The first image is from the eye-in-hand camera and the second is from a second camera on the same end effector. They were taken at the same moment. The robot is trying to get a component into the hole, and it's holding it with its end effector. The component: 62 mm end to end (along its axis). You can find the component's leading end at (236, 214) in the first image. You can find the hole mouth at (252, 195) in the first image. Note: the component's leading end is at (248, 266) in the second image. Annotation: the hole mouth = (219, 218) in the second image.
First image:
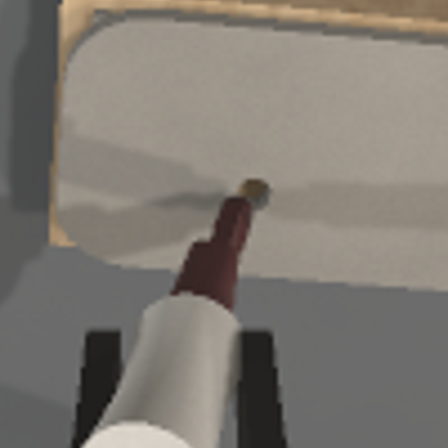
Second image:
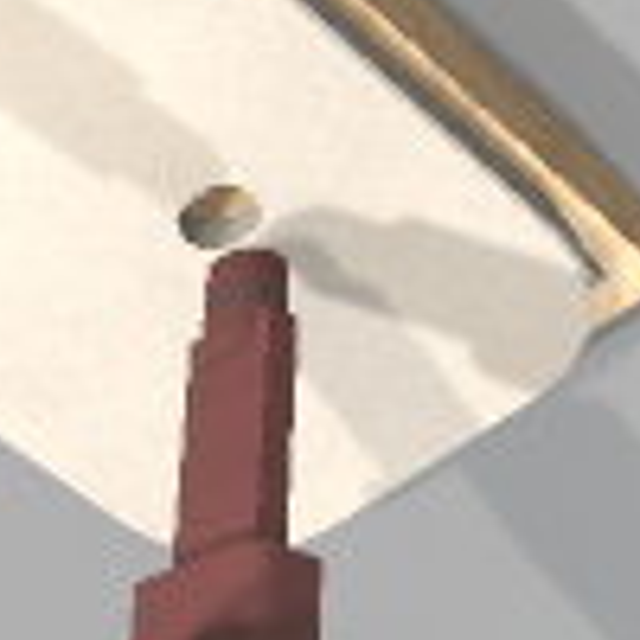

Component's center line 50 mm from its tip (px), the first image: (168, 409)
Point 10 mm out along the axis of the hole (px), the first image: (257, 241)
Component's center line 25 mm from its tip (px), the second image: (225, 597)
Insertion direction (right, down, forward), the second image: [0.04, -0.64, 0.77]
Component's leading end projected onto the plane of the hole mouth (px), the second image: (250, 233)
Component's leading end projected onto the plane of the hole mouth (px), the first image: (235, 197)

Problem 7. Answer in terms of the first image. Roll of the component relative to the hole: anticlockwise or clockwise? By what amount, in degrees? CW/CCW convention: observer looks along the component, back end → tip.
Anticlockwise, 3°

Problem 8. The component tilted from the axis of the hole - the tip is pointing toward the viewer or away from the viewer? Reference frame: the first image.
Away

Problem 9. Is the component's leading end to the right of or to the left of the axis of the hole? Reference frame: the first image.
Left

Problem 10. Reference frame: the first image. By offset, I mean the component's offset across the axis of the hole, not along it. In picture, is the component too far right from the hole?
No

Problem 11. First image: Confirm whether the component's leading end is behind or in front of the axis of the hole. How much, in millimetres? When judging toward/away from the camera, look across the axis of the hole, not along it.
Behind, 0.1 mm

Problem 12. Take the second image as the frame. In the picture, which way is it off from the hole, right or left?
right

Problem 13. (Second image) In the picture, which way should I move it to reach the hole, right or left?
left
